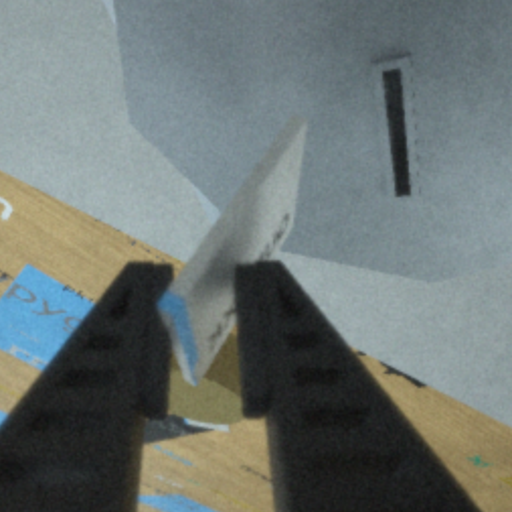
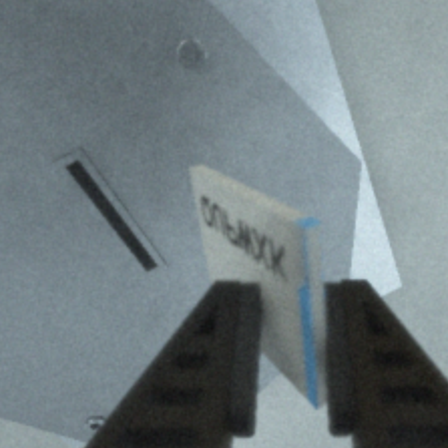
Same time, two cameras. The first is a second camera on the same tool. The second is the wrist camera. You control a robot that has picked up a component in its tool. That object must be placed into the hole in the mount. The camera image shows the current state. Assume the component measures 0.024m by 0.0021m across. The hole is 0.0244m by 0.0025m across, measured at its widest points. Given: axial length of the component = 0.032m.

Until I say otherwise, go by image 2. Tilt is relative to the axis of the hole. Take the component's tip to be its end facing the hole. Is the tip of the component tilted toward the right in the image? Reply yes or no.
no
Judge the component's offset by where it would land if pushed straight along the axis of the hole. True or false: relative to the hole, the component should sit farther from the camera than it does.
True
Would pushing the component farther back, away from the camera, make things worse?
No
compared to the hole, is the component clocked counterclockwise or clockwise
clockwise
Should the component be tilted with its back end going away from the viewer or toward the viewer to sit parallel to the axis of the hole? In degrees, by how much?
10.1 degrees away
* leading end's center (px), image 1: x=293, y=177
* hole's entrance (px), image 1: x=398, y=139
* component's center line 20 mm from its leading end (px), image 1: x=228, y=278
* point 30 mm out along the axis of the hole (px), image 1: x=400, y=285
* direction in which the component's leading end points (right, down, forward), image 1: [0.51, -0.74, 0.44]
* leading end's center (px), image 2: x=208, y=237
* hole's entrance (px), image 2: x=115, y=221
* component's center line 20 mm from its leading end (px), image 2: x=266, y=284
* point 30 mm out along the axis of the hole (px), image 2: x=105, y=329
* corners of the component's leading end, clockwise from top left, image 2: x=188, y=167, x=201, y=164, x=224, y=297, x=213, y=301
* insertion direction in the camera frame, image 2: [-0.27, -0.54, 0.79]
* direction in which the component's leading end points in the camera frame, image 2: [-0.53, -0.36, 0.77]
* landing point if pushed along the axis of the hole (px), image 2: x=200, y=205
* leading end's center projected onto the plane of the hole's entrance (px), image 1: x=303, y=131
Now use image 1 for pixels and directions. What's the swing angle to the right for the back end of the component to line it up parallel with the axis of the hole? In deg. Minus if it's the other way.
17.4
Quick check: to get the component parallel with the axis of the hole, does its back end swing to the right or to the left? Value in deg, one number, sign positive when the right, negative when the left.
17.4
